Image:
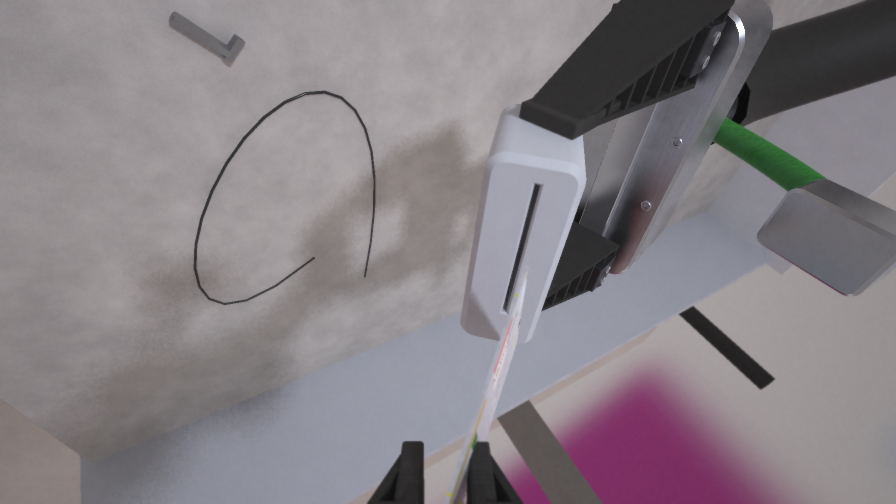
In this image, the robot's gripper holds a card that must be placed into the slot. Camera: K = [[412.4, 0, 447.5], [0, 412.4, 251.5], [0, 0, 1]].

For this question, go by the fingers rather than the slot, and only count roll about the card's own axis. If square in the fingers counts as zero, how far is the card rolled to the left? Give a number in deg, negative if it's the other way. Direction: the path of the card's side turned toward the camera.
5.4
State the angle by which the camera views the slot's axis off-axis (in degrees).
40.6
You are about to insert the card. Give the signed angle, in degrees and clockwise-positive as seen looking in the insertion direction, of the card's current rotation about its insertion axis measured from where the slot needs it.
-4.6°
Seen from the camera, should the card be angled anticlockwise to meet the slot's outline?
No
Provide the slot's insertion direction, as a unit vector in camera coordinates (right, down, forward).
[0.21, -0.63, 0.74]
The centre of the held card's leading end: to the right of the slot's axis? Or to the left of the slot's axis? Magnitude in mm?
2.5 mm right
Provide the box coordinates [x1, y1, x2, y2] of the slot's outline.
[502, 187, 539, 312]
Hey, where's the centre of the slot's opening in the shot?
(518, 258)
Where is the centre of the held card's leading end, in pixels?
(520, 310)
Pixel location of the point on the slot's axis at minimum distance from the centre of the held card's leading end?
(515, 285)
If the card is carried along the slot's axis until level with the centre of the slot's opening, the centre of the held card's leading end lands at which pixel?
(523, 282)
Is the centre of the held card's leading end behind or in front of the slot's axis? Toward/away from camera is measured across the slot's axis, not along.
Behind
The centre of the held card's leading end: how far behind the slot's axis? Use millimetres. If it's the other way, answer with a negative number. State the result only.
10.7
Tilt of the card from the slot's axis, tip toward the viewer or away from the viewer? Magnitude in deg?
16.5° toward
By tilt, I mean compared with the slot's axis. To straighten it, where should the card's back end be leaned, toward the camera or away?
It should be leaned toward the camera.
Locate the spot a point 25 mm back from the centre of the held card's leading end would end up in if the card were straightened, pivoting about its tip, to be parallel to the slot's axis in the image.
(513, 379)
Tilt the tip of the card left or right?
Left
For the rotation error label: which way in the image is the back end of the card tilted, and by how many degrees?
Left, 10.7°
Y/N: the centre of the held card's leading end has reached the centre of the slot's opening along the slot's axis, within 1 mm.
No
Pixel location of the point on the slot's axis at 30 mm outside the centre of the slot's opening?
(509, 330)
